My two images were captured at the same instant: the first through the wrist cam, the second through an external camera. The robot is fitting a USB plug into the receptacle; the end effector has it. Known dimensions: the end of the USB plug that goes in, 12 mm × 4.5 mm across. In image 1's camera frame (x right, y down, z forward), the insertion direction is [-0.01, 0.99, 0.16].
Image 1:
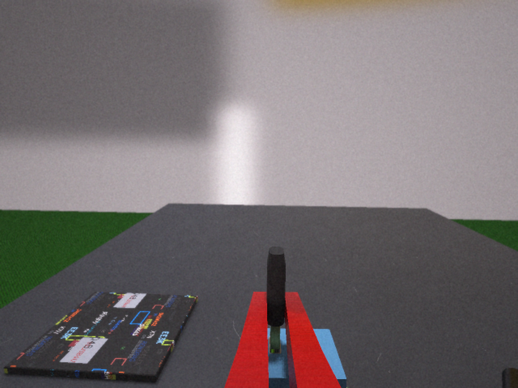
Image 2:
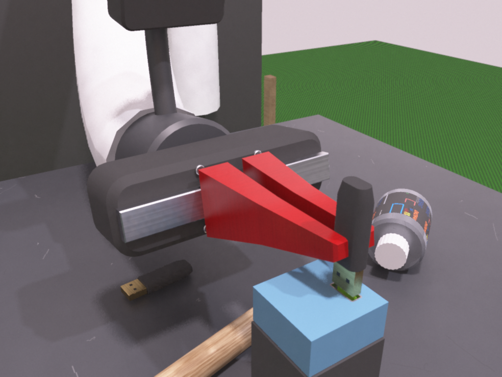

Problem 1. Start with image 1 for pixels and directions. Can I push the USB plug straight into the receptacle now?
Yes. It's lined up and straight, so push it straight in.
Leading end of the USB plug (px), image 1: (274, 341)
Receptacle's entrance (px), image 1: (274, 344)
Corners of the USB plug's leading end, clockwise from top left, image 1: (269, 334), (278, 334), (279, 349), (270, 349)
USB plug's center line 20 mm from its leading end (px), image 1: (275, 302)
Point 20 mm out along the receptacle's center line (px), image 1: (275, 306)
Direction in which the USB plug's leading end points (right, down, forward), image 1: [-0.01, 0.99, 0.16]
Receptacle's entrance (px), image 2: (345, 290)
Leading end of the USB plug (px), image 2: (346, 287)
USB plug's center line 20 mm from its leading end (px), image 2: (350, 244)
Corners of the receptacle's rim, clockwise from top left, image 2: (330, 284), (339, 280), (361, 296), (352, 301)
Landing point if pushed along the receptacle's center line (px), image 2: (345, 290)
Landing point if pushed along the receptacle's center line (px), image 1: (274, 344)
